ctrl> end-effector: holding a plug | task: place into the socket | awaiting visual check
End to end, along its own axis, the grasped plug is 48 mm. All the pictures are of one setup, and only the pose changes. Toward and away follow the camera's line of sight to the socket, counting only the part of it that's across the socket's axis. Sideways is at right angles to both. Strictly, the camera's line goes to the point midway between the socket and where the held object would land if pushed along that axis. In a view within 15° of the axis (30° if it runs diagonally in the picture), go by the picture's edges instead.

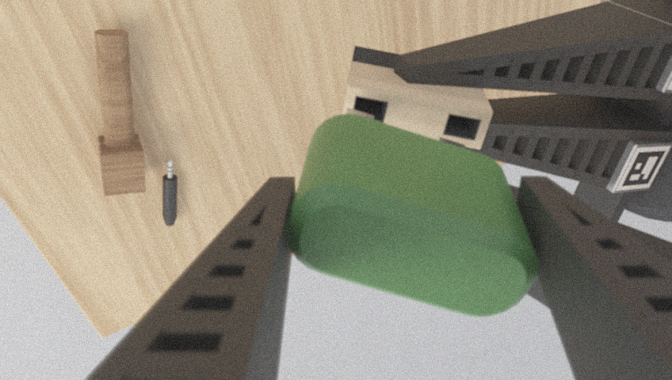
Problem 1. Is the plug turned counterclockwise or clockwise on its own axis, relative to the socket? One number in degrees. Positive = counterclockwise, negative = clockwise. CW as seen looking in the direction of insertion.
-7

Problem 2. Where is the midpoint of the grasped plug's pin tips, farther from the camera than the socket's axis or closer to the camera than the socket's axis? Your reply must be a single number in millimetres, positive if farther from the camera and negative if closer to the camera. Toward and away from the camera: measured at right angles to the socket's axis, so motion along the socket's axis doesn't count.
1

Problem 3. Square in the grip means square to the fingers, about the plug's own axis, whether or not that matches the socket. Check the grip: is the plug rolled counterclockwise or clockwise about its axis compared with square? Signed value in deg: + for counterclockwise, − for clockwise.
-18

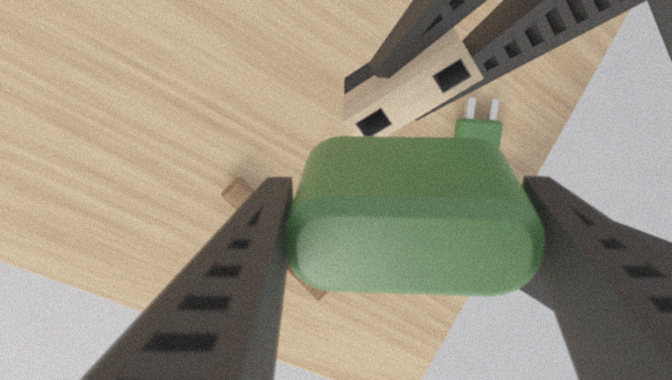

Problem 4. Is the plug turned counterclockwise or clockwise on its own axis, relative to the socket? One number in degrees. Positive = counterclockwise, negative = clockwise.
-34

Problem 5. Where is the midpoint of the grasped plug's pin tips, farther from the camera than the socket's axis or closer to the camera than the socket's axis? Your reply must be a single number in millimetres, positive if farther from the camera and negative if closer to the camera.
5

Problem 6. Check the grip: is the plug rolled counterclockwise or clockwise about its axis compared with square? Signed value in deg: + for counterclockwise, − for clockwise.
0

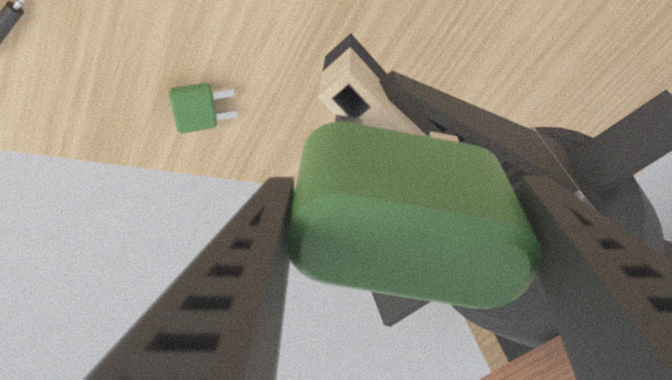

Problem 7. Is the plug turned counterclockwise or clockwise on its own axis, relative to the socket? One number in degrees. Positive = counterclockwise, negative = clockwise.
37

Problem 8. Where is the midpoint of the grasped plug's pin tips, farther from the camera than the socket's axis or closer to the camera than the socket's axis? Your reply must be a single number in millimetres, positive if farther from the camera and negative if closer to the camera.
-2

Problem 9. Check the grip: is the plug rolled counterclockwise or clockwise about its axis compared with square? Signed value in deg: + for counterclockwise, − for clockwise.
-12

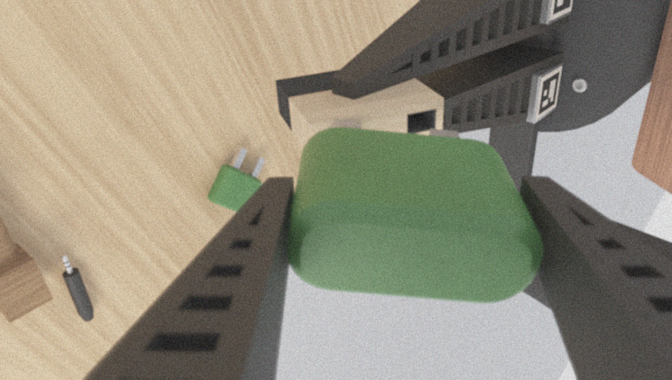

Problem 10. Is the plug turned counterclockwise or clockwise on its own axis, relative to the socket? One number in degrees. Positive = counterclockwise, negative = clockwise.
-8

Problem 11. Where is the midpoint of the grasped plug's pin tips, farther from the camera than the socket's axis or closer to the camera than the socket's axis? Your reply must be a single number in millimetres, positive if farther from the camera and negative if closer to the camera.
0

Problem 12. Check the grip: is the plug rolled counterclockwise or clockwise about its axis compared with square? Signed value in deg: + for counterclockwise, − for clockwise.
-6

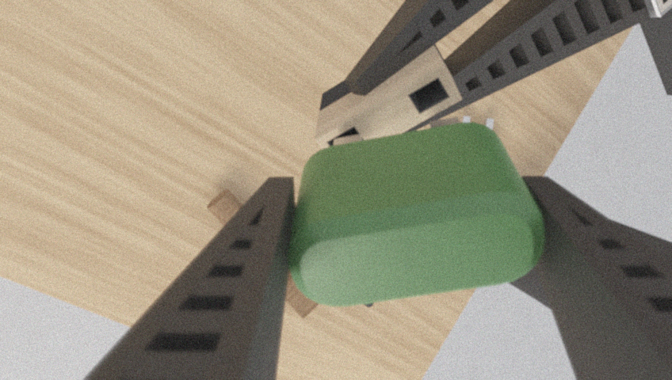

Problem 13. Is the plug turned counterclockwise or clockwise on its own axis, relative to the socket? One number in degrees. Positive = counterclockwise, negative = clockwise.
-21

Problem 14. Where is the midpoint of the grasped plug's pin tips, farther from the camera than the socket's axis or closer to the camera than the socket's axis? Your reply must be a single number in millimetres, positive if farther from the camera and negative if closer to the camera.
3

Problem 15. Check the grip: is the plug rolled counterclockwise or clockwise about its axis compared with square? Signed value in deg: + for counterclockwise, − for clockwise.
11

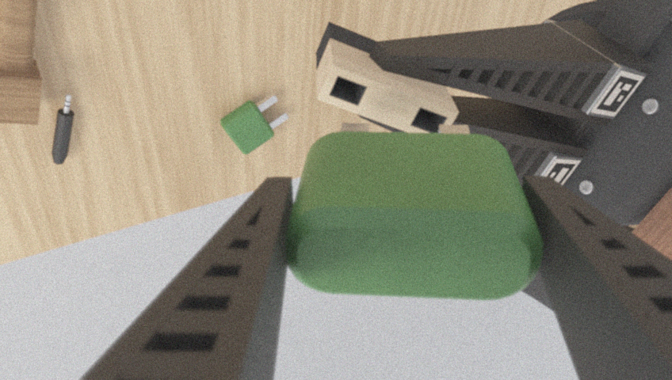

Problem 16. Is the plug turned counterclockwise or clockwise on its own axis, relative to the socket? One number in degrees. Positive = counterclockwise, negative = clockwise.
24

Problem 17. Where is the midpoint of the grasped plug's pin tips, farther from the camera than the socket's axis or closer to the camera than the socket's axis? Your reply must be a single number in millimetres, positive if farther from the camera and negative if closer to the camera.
1

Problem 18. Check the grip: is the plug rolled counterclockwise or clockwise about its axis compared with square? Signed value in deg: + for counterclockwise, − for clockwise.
0

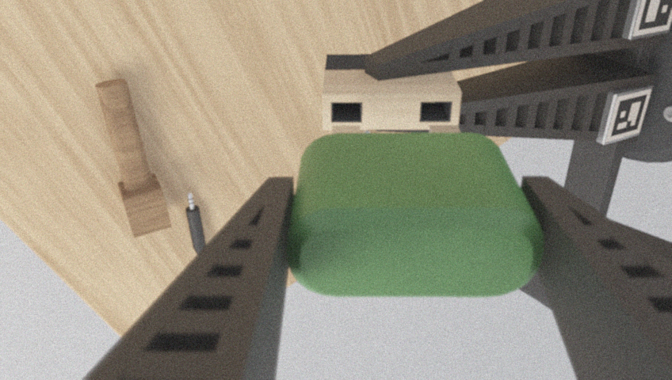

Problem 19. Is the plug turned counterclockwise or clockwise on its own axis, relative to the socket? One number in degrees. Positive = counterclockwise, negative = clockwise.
0

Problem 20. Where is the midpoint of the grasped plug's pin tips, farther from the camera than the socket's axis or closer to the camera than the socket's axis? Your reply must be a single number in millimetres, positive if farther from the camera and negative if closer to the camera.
0

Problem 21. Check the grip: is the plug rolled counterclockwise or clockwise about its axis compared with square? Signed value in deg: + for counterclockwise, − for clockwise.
0

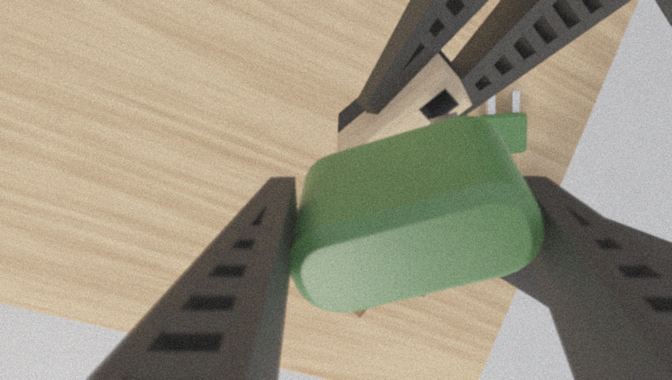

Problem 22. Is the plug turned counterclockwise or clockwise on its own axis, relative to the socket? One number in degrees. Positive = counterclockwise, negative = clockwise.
-23

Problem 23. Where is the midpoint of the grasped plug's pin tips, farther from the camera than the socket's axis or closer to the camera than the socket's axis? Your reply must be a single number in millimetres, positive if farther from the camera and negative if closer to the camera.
-2

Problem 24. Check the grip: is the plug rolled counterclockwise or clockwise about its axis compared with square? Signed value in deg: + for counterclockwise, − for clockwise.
18
